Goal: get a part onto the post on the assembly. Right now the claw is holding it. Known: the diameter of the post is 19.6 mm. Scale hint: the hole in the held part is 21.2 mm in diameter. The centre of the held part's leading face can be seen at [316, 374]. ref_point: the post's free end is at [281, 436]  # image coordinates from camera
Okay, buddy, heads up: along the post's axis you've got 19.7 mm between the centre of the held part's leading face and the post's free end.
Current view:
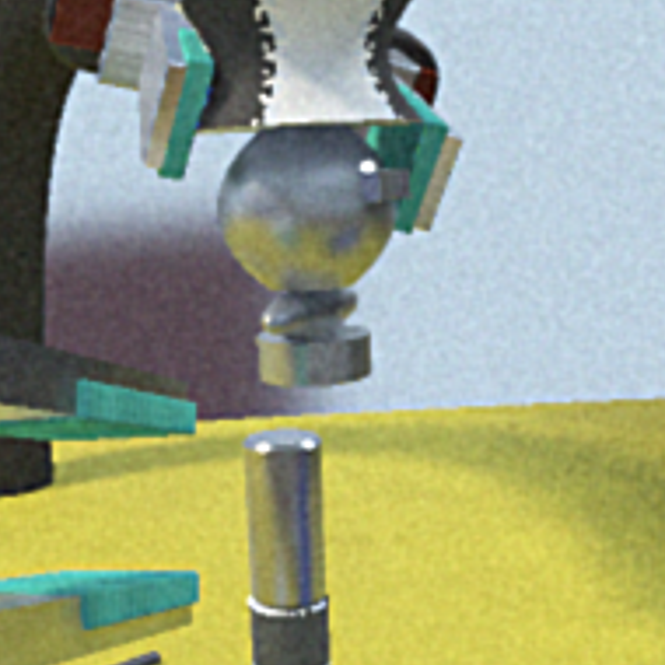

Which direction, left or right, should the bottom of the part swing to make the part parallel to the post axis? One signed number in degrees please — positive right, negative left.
-1

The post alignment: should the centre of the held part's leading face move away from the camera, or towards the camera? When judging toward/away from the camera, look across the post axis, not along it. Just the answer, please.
away

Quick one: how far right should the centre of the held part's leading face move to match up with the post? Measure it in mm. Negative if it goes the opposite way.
-8.5

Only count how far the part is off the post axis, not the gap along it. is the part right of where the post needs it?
yes

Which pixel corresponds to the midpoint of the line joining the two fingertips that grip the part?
[306, 149]

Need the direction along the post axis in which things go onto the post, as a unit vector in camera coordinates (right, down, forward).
[0.04, 0.96, 0.29]

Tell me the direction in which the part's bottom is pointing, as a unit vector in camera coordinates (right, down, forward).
[0.06, 0.94, 0.33]

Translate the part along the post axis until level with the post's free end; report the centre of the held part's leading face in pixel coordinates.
[319, 463]

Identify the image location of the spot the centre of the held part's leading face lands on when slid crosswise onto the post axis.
[278, 357]
